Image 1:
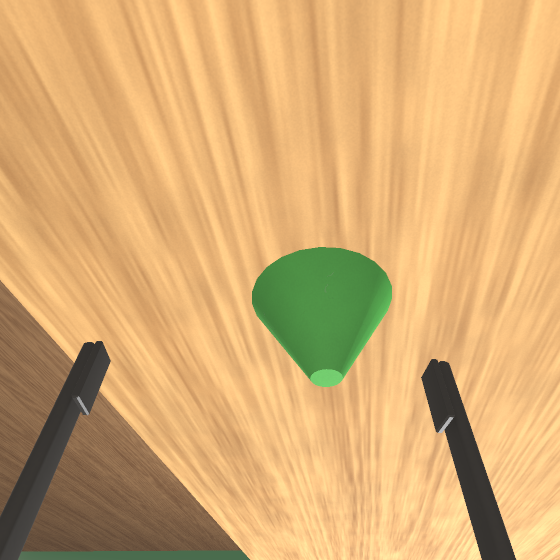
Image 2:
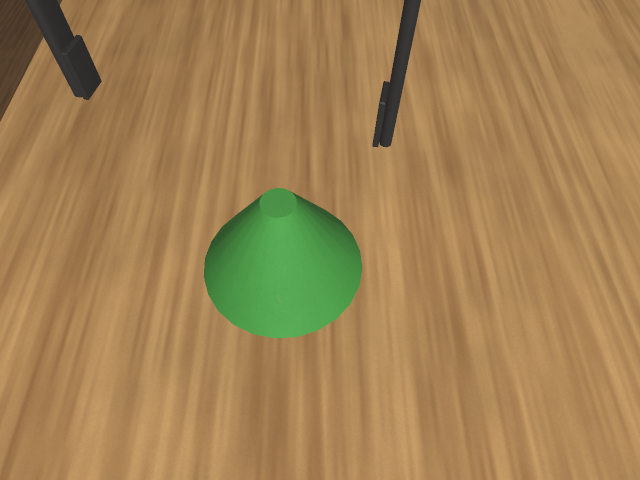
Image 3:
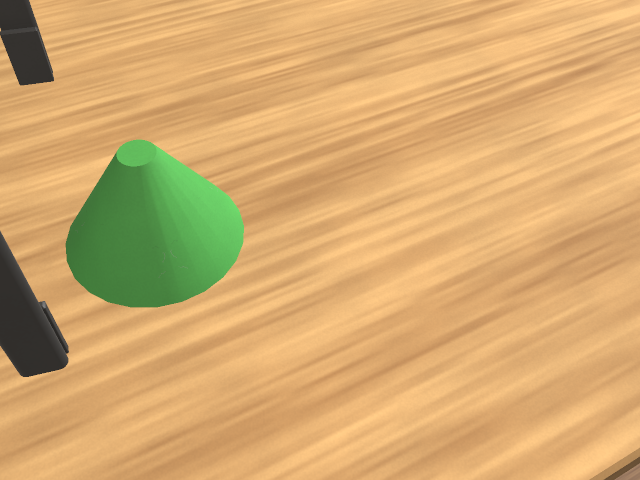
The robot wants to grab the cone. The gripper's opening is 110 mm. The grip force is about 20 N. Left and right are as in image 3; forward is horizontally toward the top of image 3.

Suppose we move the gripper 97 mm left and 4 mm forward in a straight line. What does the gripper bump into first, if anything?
Nothing
